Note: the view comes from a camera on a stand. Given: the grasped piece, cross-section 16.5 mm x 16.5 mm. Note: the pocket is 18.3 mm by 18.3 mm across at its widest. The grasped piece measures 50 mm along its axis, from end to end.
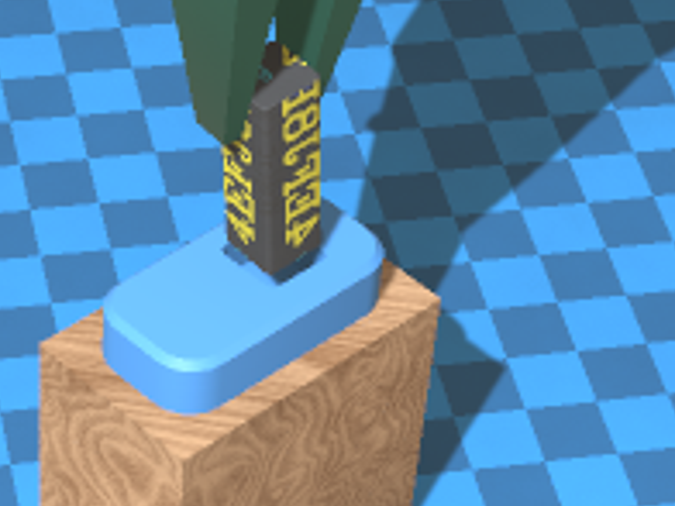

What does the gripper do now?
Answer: Swing the grasped piece's rear end 4 deg to the right and 5 deg further from the camera, pivoting on its tip. Roll it 4 deg anticlockwise, as seen from its rear end. Shift the grasped piece 0.10 cm nearer to the camera. Then guide it straight in.
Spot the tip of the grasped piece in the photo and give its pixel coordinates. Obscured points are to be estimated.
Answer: (273, 240)
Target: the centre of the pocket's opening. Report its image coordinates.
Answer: (273, 252)
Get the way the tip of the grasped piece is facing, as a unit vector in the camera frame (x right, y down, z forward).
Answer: [0.05, 0.58, 0.82]
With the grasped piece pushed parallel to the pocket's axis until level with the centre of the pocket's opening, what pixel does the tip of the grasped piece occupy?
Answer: (273, 249)
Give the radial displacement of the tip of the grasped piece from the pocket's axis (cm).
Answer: 0.10
